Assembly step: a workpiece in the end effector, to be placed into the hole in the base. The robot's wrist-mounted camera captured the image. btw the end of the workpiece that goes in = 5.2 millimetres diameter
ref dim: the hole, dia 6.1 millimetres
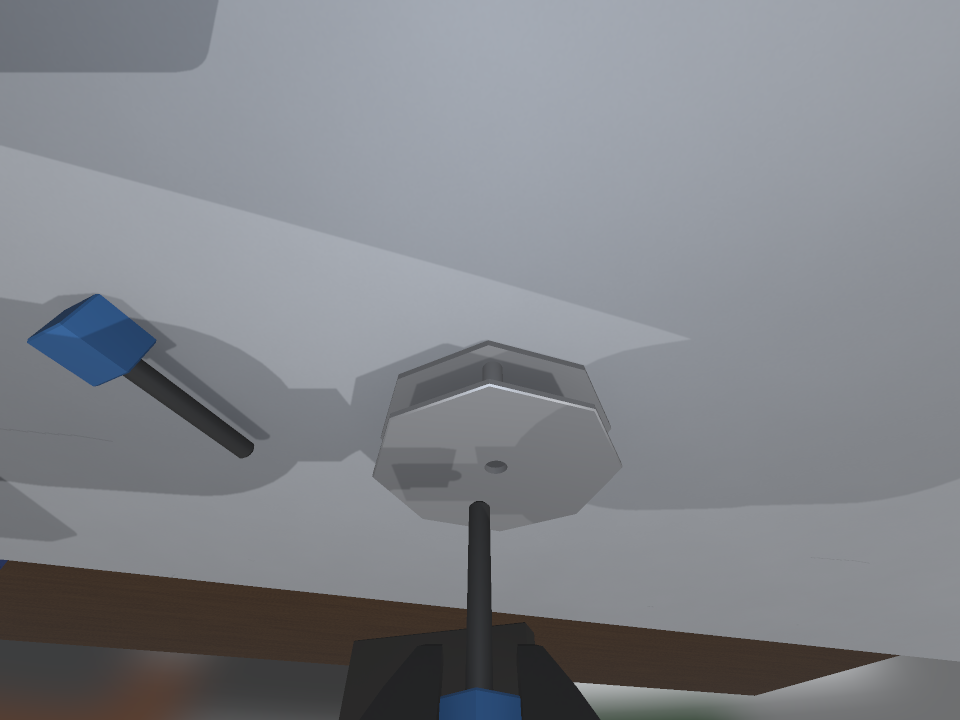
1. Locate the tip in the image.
(479, 504)
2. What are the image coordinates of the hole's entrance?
(495, 467)
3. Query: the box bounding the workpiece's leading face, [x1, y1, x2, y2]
[472, 500, 486, 507]
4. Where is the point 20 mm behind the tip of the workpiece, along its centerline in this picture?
(479, 589)
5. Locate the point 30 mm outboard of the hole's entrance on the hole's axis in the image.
(499, 588)
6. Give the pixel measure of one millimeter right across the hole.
3.8
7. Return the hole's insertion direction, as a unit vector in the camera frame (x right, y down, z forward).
[0.00, -0.67, 0.74]
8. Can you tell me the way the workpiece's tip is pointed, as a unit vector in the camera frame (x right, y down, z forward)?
[0.00, -0.67, 0.74]
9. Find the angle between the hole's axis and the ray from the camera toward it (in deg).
56
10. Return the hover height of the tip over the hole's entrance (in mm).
9.0
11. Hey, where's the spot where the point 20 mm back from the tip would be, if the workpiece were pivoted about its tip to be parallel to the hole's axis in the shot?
(479, 589)
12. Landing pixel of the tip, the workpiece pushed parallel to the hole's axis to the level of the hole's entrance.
(479, 473)
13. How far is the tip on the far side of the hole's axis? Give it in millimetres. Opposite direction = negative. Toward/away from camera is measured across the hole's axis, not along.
2.8
